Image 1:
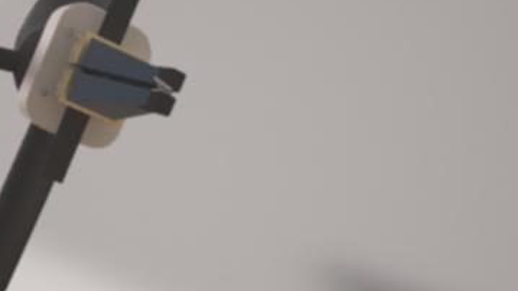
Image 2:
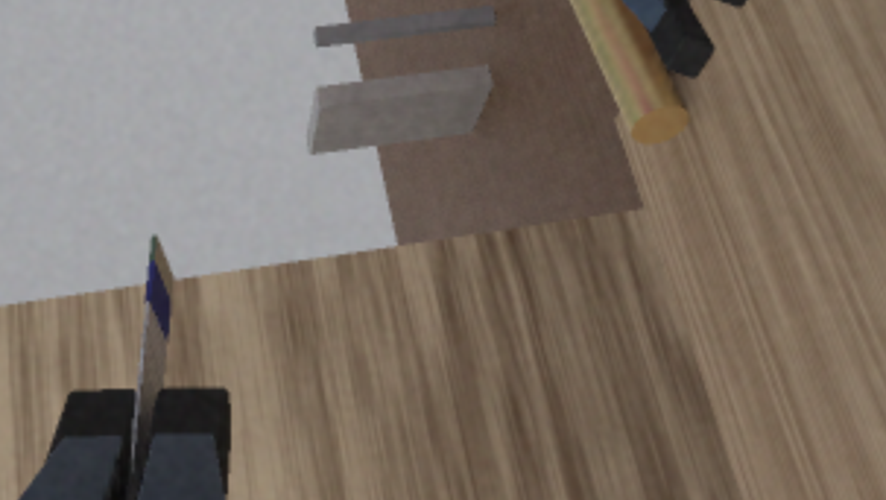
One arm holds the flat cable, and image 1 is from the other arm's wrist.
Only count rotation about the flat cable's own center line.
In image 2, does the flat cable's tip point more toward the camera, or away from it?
Away
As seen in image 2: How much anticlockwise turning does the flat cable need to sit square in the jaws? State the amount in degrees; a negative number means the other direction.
-13
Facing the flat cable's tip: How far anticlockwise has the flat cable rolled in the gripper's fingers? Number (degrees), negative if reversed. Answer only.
-13
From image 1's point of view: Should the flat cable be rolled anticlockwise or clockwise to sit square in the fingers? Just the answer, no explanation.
Anticlockwise
